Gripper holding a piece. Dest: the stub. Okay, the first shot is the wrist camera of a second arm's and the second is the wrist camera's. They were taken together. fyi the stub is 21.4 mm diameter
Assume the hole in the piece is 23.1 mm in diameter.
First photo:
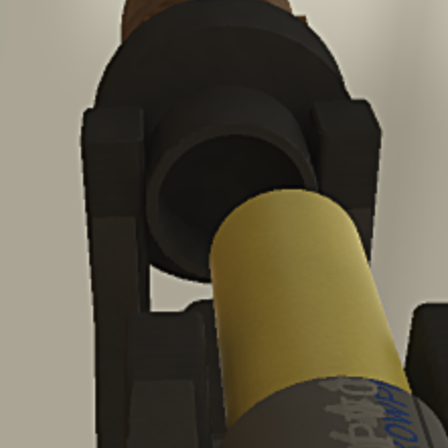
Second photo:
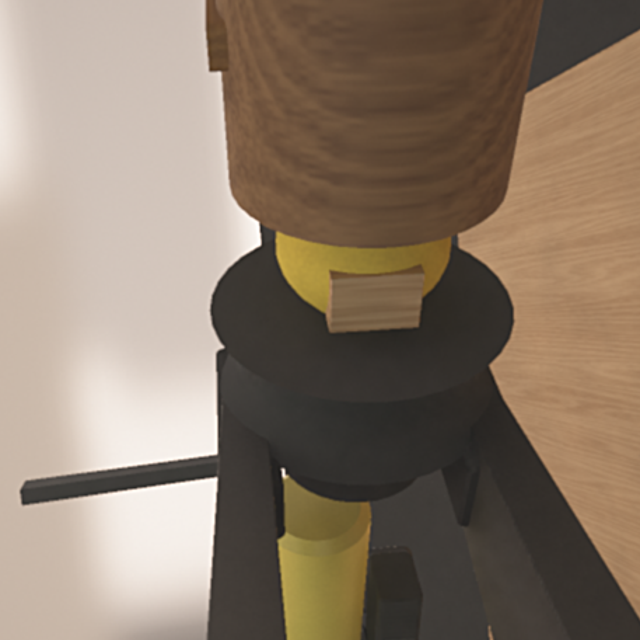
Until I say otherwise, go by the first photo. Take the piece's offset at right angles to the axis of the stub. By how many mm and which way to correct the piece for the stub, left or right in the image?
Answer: 6 mm right
